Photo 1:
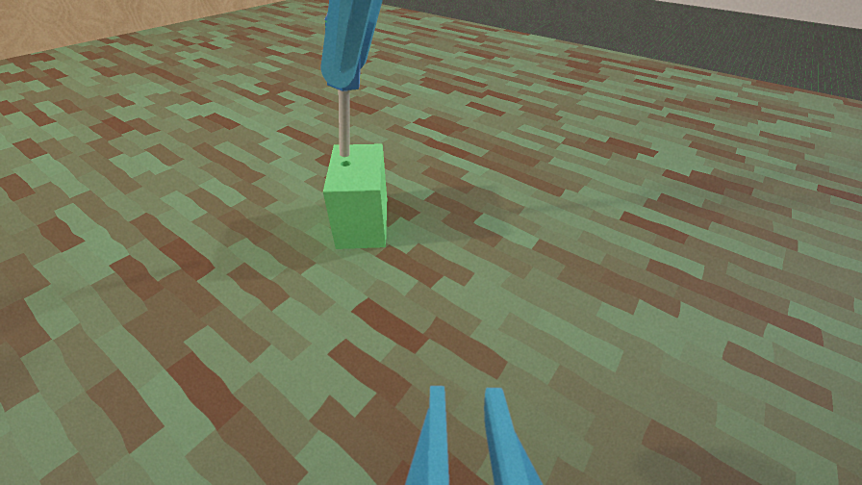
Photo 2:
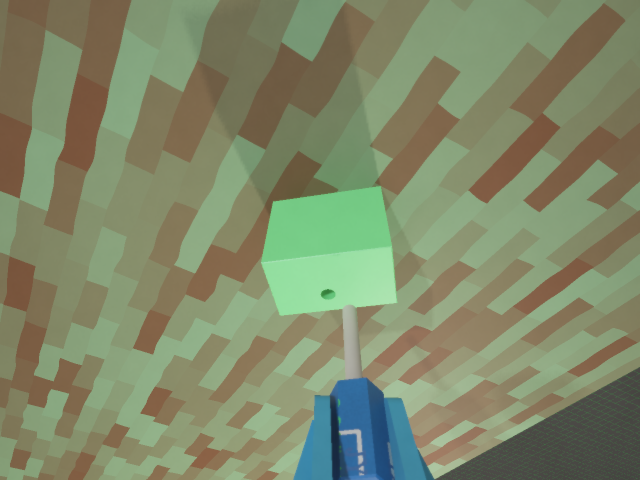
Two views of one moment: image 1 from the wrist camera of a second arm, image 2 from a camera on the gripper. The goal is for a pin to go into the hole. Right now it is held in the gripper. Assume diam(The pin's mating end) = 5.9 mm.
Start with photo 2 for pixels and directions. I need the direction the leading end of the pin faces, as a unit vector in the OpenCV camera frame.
[0.02, -0.50, 0.86]

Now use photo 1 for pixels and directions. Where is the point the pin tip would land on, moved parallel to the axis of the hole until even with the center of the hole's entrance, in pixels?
(347, 171)

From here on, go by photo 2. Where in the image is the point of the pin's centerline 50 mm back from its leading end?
(356, 414)

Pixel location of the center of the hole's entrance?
(328, 294)

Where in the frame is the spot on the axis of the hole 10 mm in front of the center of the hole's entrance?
(328, 311)

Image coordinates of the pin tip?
(349, 309)

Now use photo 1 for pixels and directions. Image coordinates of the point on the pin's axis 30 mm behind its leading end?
(344, 106)

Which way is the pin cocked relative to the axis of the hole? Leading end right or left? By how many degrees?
left, 7 deg

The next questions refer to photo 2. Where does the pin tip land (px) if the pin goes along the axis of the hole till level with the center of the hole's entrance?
(348, 289)

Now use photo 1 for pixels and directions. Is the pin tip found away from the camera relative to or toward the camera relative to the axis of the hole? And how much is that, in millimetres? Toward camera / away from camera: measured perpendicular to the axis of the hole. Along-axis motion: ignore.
toward, 9 mm

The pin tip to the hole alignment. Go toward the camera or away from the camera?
away

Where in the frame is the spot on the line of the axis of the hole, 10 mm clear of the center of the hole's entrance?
(343, 149)

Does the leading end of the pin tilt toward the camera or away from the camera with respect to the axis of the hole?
away

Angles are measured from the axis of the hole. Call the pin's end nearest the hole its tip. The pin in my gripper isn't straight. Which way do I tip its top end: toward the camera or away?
Away from the camera.

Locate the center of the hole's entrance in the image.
(345, 163)

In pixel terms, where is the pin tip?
(344, 154)
